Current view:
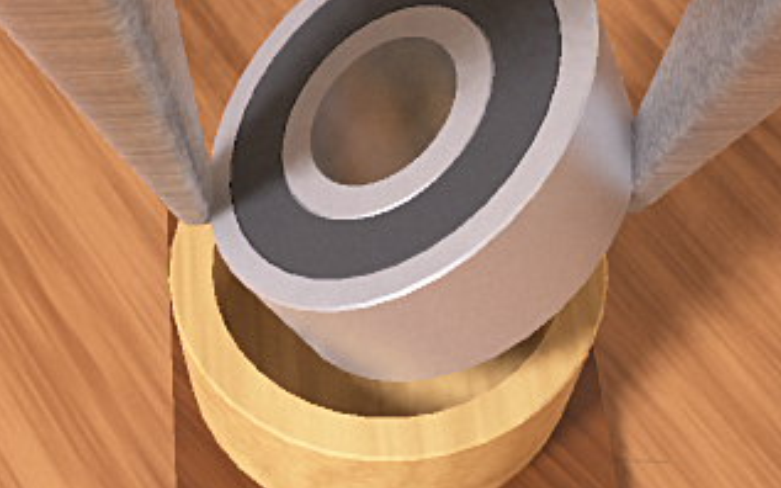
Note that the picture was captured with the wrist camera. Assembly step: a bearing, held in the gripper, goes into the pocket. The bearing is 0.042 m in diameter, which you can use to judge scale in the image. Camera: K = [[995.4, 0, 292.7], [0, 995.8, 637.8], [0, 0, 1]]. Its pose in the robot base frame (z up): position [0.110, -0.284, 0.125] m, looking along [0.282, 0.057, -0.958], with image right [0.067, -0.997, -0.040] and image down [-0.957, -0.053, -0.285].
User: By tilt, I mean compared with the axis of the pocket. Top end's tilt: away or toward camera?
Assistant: toward
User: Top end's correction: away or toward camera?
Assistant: away
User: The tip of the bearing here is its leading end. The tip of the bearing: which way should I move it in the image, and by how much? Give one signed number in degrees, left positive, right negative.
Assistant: 28.0°
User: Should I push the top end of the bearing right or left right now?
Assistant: Right
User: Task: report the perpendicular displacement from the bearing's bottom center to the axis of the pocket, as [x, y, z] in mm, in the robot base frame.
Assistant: [0.1, 5.7, 0.0]
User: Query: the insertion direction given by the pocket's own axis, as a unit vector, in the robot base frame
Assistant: [0.00, 0.00, -1.00]
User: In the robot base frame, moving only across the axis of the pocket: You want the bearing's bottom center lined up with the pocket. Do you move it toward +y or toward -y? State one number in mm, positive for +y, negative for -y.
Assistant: 5.7
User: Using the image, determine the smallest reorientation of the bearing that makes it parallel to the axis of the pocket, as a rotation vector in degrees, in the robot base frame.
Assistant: [28, 3, 0]
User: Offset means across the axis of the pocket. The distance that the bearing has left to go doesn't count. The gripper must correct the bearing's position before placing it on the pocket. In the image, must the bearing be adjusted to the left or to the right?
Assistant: To the left
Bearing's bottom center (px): (442, 204)
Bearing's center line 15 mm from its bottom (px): (383, 115)
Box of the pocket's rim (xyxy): [212, 119, 563, 418]
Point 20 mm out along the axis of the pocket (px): (396, 134)
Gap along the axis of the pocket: 10.2 mm
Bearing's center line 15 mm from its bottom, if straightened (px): (458, 95)
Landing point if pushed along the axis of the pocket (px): (433, 263)
